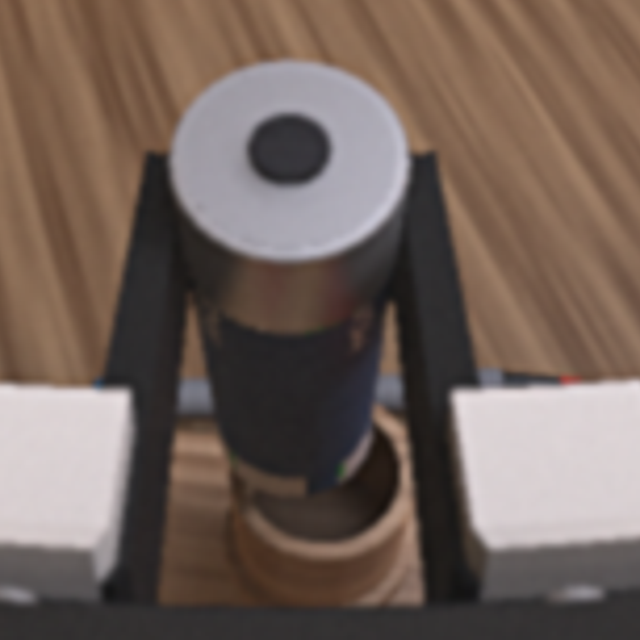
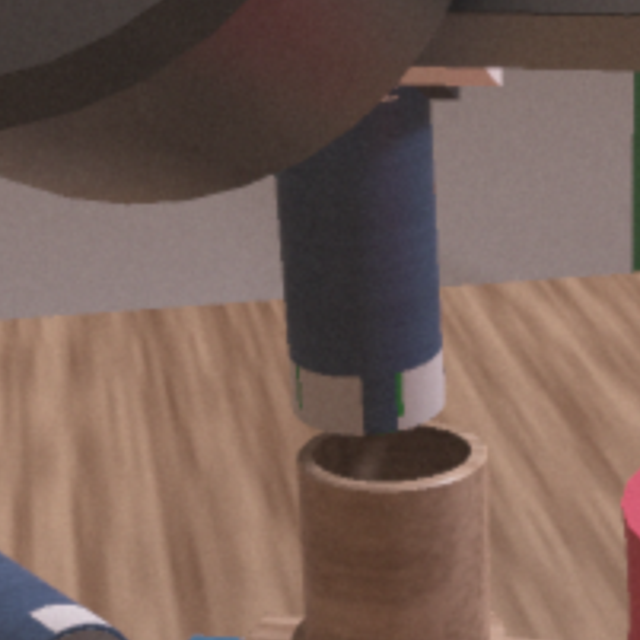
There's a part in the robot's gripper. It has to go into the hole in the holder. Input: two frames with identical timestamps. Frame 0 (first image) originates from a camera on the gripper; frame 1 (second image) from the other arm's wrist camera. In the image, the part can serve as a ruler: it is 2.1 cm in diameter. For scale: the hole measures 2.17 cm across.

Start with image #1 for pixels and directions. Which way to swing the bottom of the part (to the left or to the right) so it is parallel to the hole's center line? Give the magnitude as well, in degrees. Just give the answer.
0°
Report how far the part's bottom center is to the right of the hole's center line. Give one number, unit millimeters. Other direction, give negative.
-4.3
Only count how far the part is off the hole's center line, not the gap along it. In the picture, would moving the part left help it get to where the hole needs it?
No
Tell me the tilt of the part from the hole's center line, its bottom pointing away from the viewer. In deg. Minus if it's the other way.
3
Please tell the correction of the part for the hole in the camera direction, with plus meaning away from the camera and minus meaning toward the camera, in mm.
-5.0 mm
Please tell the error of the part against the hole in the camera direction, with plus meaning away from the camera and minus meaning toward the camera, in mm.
+5.0 mm
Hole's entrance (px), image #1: (323, 471)
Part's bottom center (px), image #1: (293, 425)
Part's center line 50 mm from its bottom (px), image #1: (291, 259)
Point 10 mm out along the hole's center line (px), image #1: (325, 445)
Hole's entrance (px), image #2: (392, 452)
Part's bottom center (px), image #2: (368, 405)
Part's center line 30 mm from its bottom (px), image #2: (356, 198)
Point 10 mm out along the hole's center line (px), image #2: (389, 383)
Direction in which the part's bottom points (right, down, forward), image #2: [0.02, 0.91, 0.42]
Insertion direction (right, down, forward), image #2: [0.00, 0.93, 0.36]
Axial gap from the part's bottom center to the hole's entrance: 4.6 mm
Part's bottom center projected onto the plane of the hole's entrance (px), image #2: (370, 437)
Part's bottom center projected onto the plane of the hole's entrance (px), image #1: (293, 438)
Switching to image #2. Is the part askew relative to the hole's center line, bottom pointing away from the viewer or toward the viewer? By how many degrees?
Away, 3°
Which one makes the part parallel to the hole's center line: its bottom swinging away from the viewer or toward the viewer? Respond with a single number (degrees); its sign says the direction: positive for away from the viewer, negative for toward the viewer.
-3
